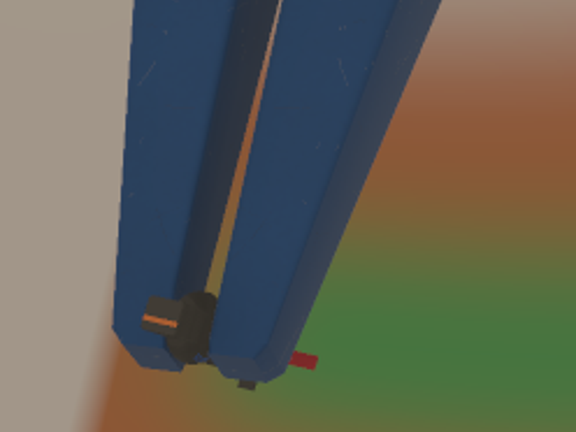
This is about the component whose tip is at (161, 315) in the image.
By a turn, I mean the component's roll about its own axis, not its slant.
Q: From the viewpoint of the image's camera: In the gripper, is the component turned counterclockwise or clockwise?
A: clockwise
